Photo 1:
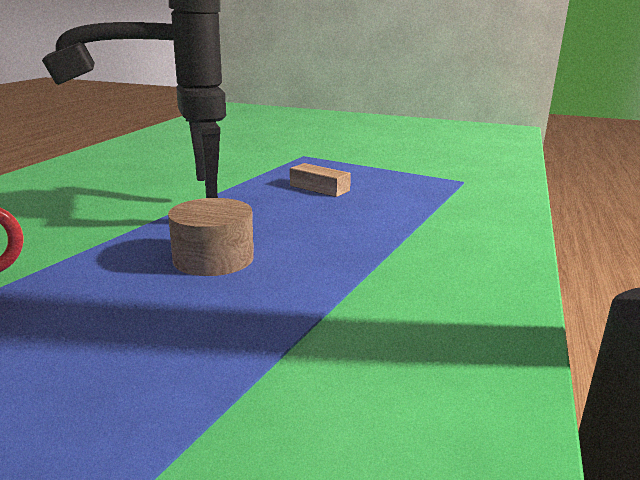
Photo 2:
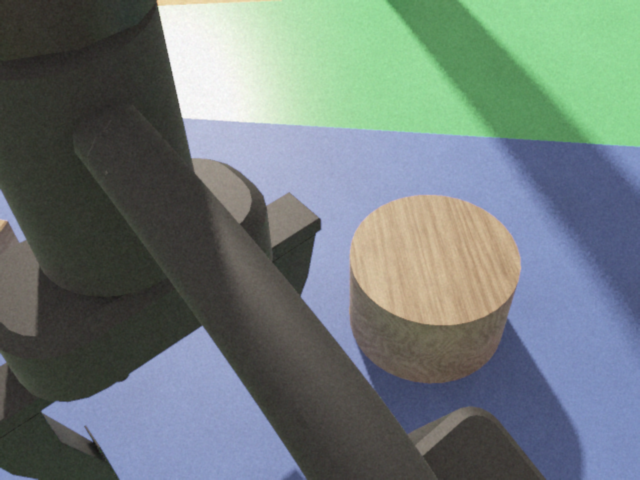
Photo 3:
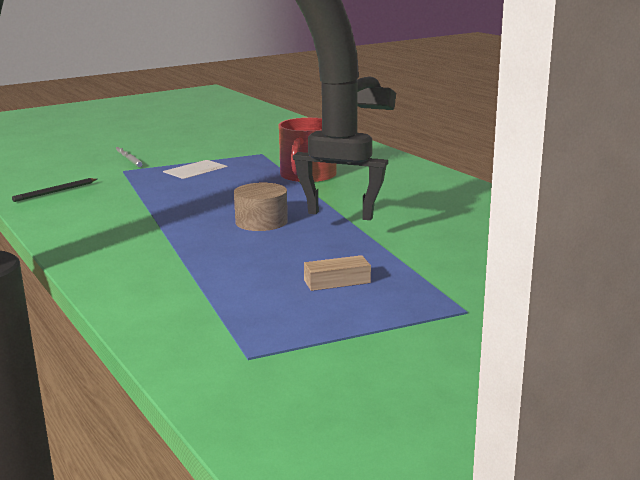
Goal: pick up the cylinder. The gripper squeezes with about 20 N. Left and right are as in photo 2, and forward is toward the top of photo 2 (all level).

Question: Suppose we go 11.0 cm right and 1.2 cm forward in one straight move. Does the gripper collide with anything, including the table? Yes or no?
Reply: Yes
